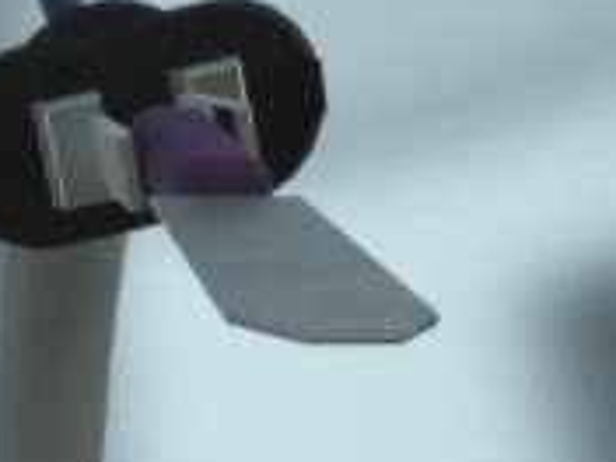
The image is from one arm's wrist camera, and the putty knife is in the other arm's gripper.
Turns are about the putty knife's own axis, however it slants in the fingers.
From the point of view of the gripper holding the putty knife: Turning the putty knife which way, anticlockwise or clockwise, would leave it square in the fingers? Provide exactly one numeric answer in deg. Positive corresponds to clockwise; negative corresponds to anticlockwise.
14
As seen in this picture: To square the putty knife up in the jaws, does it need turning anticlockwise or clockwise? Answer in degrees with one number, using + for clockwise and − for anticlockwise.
-14
